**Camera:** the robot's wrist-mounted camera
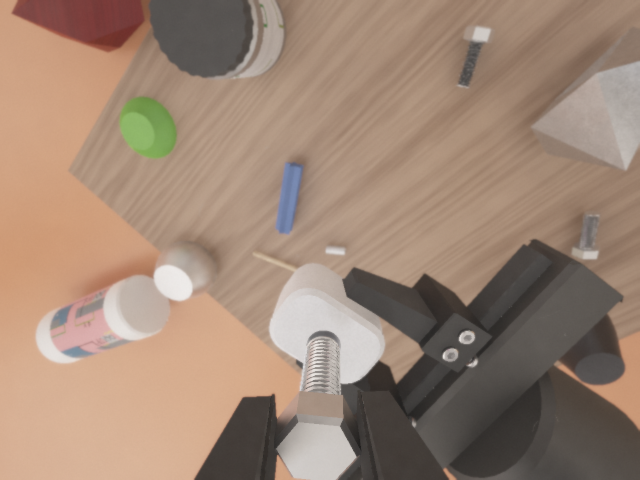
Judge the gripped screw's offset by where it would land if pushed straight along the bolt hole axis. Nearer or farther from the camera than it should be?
nearer
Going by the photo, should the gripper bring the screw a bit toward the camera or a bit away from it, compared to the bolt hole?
A bit away from the camera, 4 mm.
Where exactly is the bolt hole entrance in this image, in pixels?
(323, 345)
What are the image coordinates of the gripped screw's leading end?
(322, 350)
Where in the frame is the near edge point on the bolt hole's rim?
(324, 330)
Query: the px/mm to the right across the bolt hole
3.2
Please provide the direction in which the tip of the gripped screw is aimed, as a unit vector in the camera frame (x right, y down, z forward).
[0.05, -0.27, 0.96]
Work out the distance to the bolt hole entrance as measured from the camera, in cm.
11.8 cm
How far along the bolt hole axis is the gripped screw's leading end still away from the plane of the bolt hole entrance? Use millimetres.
9 mm
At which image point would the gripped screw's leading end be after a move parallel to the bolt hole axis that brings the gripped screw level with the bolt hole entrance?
(324, 333)
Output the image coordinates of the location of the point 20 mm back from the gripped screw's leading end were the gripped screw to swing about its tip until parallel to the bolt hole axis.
(319, 399)
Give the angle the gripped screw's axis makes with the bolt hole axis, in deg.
0°
